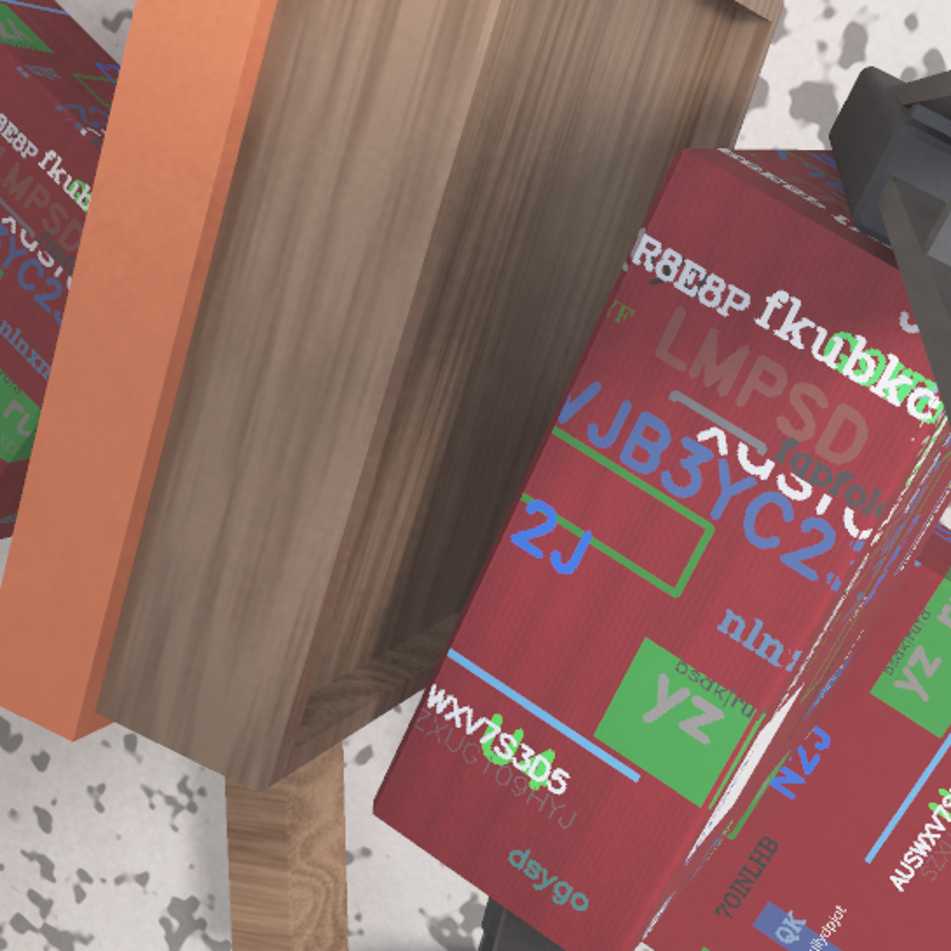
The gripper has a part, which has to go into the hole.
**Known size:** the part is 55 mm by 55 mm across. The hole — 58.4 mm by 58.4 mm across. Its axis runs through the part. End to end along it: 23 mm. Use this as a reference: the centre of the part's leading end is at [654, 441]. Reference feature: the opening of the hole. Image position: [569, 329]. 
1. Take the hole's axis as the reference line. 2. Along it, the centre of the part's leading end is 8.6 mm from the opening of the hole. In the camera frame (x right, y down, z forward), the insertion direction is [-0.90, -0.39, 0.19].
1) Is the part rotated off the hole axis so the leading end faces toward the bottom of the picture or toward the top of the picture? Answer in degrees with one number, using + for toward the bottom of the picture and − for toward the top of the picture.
-9

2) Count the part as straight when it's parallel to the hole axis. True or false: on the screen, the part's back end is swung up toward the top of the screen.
False

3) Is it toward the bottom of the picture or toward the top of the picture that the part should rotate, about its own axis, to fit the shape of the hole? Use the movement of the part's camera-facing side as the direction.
Up

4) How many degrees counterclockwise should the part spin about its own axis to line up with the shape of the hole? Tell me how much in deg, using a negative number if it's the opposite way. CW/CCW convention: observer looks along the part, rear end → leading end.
-4

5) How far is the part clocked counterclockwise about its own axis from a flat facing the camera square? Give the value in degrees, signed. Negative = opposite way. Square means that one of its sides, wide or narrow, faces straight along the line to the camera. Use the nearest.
20

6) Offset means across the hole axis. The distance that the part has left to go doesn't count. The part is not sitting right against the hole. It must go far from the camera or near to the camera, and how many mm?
Near to the camera, by 6.5 mm.

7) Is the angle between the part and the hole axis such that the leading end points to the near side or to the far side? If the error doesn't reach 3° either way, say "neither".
neither
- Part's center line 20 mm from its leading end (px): [854, 564]
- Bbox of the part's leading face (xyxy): [373, 152, 879, 800]
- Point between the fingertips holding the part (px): [740, 444]
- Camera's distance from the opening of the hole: 12.6 cm
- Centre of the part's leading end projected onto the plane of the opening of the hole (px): [565, 403]
